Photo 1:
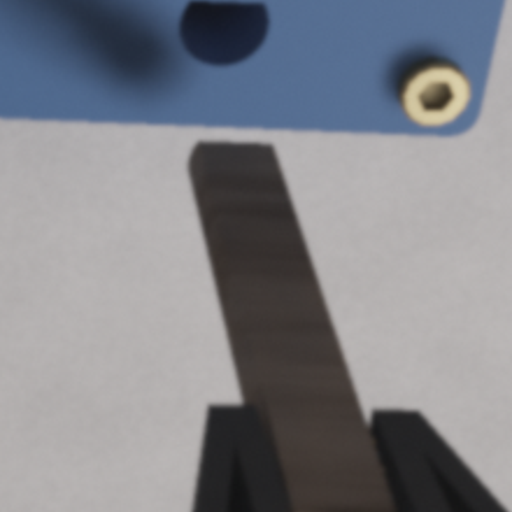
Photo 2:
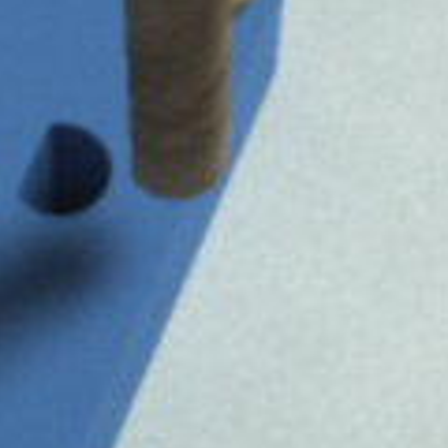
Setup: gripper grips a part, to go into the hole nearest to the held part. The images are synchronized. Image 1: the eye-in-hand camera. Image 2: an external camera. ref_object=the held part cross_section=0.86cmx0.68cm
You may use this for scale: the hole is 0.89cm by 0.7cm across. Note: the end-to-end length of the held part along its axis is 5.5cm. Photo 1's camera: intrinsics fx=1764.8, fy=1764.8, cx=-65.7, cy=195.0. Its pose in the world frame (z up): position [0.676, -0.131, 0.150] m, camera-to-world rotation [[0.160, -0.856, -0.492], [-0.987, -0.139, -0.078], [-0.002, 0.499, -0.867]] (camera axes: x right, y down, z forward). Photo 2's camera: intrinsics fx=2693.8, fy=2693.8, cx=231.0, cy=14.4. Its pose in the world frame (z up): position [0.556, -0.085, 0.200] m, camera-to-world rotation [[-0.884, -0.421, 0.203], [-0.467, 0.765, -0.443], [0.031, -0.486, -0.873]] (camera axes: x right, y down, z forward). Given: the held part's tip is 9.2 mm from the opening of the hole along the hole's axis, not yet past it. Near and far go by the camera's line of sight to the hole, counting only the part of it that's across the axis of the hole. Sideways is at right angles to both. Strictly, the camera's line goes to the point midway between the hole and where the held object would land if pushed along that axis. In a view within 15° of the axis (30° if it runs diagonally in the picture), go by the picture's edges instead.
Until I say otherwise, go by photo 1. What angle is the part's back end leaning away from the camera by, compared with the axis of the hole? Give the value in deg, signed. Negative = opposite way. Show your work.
If it were straight, the part would be seen about 30° from end-on
It's seen about 29° from end-on
Its back end leans 30 - 29 = 1° towards the camera, so its tip points away from the camera
Answer: -1

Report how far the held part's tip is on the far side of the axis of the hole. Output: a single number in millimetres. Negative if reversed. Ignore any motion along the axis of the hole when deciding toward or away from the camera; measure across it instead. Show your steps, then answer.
Photo 1: tip at (231, 162), hole at (224, 25)
Photo 2: tip at (175, 155), hole at (60, 169)
Let g be the gap along the axis, d the offset away from photo 1's camera, and s the offset to the right in photo 1
s ≈ -3.3 mm
In photo 1 it looks 12.6 mm out along the axis: 0.44 g + 0.9 d + 0.02 s = 12.6
In photo 2 it looks 9.4 mm across the axis (right is positive): 1.0 d + 0.05 s = 9.4
Solving: g = 9.2 mm, d = 9.6 mm
Answer: 9.6
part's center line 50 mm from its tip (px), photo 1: (325, 490)
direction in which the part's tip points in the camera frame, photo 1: [0.01, -0.49, 0.87]
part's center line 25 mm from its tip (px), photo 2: (173, 7)
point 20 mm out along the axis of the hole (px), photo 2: (54, 58)
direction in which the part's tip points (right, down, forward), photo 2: [-0.01, 0.48, 0.88]
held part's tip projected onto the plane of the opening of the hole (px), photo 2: (174, 203)
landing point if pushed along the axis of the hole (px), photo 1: (218, 117)

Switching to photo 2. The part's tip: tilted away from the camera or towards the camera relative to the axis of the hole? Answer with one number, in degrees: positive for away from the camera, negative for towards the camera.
0

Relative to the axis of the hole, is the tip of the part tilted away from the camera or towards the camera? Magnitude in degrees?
0 degrees
